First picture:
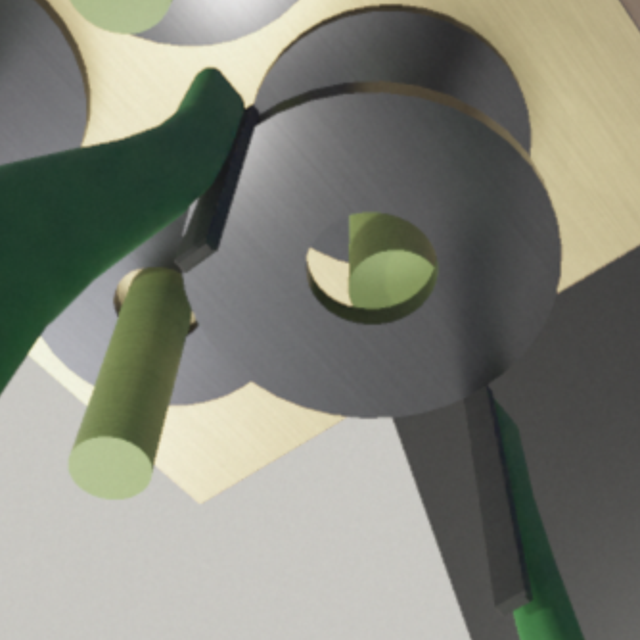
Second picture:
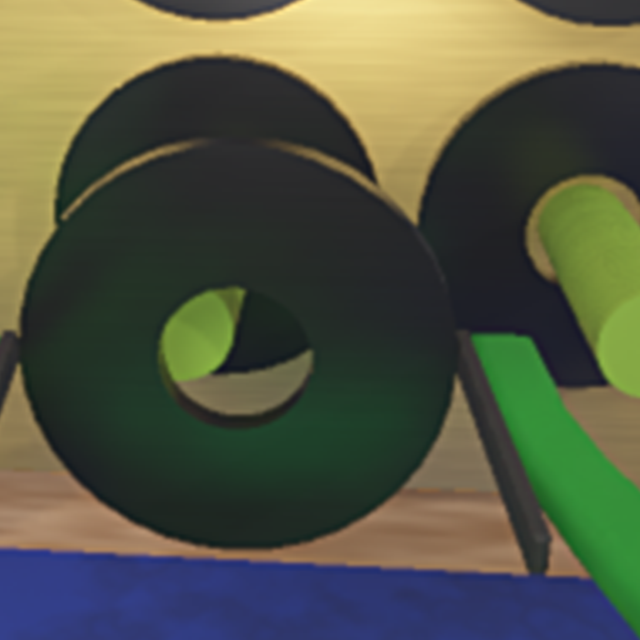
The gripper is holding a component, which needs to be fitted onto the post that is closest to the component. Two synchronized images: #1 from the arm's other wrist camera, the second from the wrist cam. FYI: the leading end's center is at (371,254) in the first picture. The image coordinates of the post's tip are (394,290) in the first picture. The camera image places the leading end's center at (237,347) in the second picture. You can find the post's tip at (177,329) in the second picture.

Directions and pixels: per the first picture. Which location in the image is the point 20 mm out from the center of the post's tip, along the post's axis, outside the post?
(398,377)

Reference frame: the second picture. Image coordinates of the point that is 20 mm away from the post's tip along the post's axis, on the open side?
(152,397)

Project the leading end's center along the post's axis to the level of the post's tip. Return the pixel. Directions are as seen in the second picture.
(238,343)

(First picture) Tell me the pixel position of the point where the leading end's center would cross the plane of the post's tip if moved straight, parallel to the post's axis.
(371,249)

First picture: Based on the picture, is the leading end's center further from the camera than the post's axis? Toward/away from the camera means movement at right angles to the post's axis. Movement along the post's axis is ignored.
No

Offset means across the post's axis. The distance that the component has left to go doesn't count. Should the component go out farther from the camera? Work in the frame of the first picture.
Yes
